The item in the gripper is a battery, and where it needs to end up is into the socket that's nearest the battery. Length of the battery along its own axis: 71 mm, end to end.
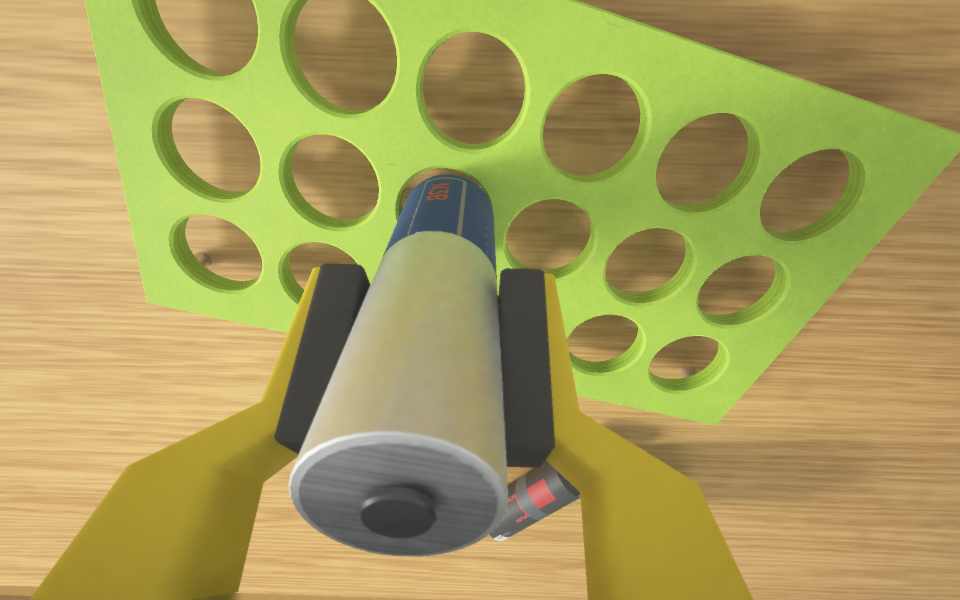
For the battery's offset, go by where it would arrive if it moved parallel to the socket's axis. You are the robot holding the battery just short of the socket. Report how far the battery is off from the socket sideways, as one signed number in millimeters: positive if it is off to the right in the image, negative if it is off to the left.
+1.2 mm
